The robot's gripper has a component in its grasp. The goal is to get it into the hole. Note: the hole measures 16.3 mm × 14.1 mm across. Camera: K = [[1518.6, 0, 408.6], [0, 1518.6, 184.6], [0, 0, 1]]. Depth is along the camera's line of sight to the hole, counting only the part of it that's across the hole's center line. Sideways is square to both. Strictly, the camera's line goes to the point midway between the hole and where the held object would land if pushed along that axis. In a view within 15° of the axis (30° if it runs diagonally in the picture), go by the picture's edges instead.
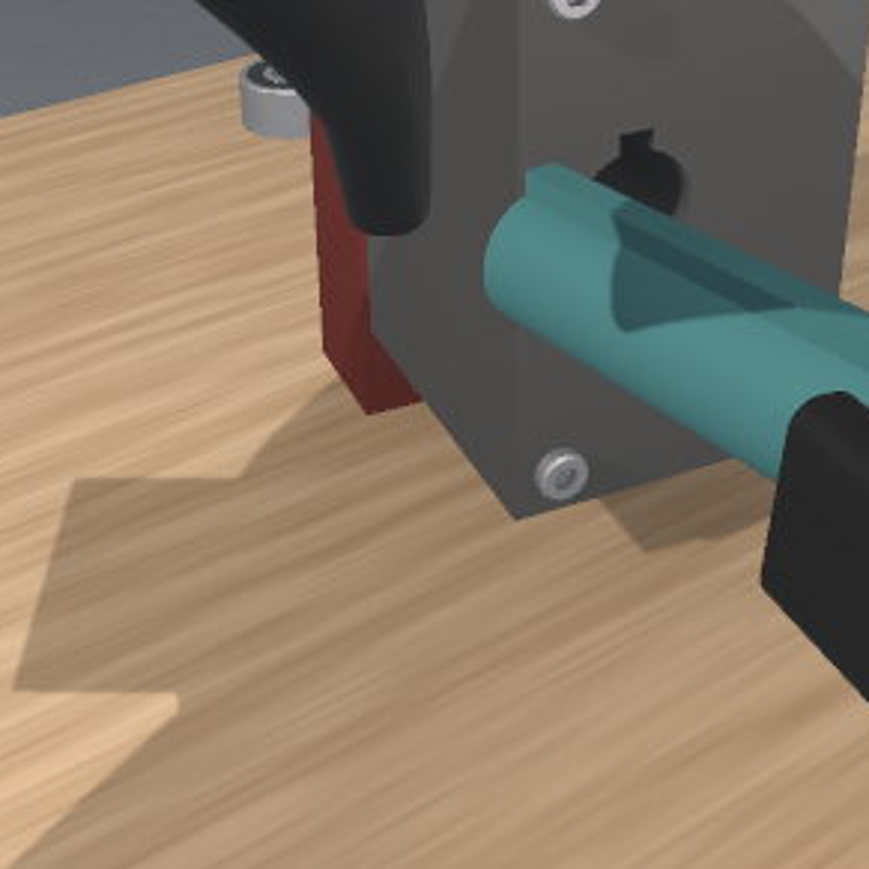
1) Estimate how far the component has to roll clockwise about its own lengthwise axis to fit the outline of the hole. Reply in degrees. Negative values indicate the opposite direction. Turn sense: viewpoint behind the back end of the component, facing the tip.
-0.4
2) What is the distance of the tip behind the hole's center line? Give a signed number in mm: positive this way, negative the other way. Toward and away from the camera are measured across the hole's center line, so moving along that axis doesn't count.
-15.4
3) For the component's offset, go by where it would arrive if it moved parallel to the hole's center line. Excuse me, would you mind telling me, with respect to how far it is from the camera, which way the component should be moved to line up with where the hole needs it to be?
Farther from the camera
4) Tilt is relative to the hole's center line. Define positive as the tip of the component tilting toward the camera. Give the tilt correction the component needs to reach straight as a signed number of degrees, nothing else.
-6.8
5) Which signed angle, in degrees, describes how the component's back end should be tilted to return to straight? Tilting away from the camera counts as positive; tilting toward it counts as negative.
-6.8°
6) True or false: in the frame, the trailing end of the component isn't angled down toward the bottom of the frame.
True
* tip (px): (539, 253)
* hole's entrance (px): (633, 210)
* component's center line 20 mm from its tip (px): (687, 334)
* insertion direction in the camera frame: [-0.38, -0.40, 0.84]
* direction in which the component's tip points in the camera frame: [-0.56, -0.32, 0.76]
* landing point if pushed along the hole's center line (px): (485, 201)
